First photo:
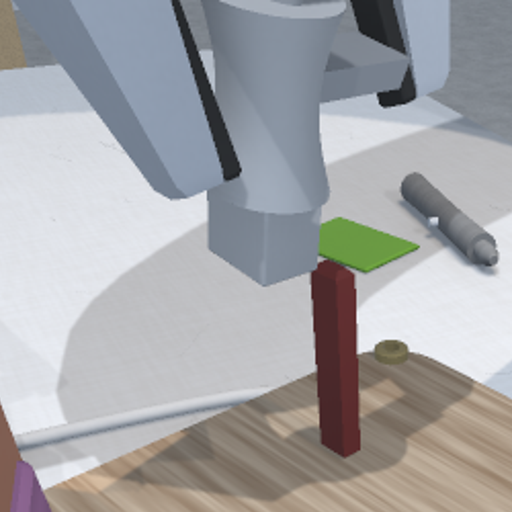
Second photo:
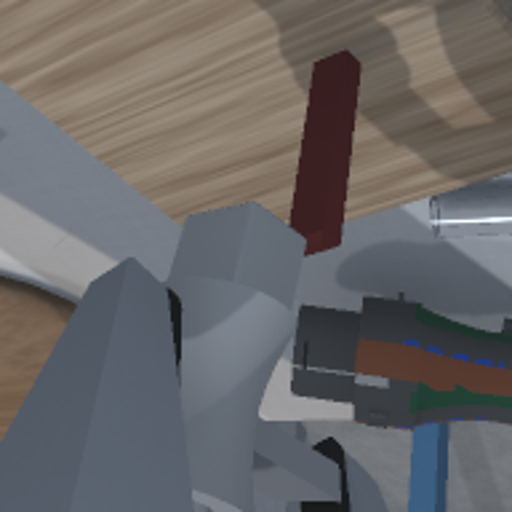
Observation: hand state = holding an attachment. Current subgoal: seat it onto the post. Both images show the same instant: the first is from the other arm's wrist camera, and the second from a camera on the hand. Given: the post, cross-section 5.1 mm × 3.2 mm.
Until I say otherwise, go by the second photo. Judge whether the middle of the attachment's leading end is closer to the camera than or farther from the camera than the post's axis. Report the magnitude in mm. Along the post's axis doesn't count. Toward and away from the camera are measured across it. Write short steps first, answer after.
The second photo: leading end at (246, 226), post at (312, 249)
The first photo: leading end at (262, 260), post at (332, 265)
Let g be the gap along the axis, d the offset away from the second photo's camera, and s the offset to the right in the second photo
s ≈ -7.2 mm
In the second photo it looks -1.1 mm out along the axis: 0.85 g + 0.53 d + 0.02 s = -1.1
In the first photo it looks -8.0 mm across the axis (right is positive): 1.0 d + 0.06 s = -8.0
Solving: g = 3.6 mm, d = -7.6 mm
Answer: Closer, 7.6 mm
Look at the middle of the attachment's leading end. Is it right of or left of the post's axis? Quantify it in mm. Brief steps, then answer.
Leading end at (246, 226), post at (312, 249)
Gap along the axis ≈ 3.6 mm
Pushed straight on, it lands at (251, 197)
Its miss has a component of 68.6 px left
Scale that way ≈ 9.47 px/mm
Offset = 68.6 / 9.47 = 7.2 mm
Answer: Left, 7.2 mm
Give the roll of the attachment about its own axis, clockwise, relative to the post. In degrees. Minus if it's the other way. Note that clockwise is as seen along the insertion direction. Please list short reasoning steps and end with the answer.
Across its leading end, its midline runs from (218, 206) to (272, 245)
Matched to the post, that would run from (219, 206) to (271, 245)
So it's rolled about 2° counterclockwise
Answer: -2
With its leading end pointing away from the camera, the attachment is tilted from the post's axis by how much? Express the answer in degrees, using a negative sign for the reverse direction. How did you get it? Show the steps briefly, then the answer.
Leading end at (246, 226)
20 mm back along its center line: (196, 425)
If it were straight, that would be at (210, 417)
The difference has a component of 12.8 px farther from the camera
At about 4.8 px/mm, that's 12.8 / 4.8 = 2.7 mm
Its tail end leans asin(2.7 / 20) = 8° that way, so its leading end points closer to the camera
Answer: -8
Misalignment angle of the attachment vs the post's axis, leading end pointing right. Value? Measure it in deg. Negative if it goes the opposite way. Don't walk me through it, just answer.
4
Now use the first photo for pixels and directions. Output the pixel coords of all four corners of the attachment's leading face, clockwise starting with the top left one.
(205, 249), (261, 233), (319, 270), (263, 289)
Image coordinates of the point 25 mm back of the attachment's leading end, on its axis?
(270, 14)
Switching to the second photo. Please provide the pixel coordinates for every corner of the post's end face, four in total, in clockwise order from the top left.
(295, 249), (321, 241), (329, 249), (304, 256)
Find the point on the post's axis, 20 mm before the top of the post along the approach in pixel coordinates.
(288, 431)
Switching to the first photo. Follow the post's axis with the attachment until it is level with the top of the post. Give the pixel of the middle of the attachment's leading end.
(265, 289)
